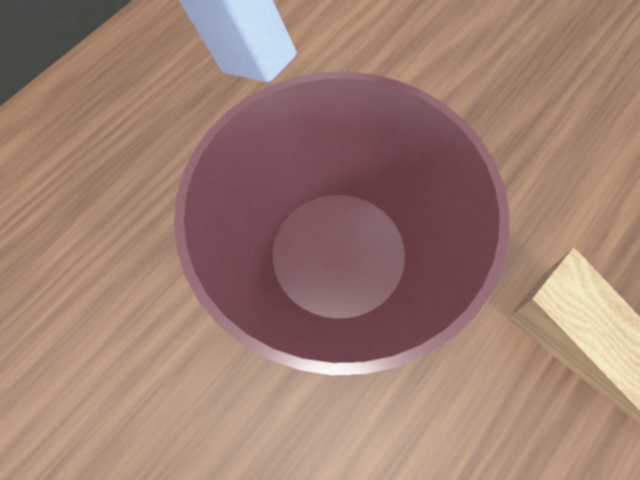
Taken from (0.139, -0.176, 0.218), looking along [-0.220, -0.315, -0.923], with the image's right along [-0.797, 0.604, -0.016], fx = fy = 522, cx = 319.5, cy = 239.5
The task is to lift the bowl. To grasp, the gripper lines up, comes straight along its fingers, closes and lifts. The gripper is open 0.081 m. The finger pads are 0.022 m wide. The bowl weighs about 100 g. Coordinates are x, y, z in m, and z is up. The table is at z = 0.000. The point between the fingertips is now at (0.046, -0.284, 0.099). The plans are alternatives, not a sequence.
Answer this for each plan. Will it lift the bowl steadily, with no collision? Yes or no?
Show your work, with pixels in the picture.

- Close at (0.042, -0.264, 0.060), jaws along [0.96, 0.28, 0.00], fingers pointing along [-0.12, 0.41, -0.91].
Open fingertips: (327, 160) and (448, 18)
Their height above the table: 0.060 m
Way in: clear.
Between the pads: nothing. They close 0.004 m short of it.
Answer: No

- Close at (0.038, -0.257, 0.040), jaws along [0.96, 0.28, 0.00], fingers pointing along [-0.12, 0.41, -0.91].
Open fingertips: (345, 194) and (454, 59)
Their height above the table: 0.040 m
Way in: clear.
The fingers overlap it by 0.019 m from their tips.
Width at the pads: 0.013 m
Once gripped, the pads press on it about 20° from head-on.
Weight: about 100 g
Center of mass: (339, 236)
That's more twist than the pads can resist.
Answer: No
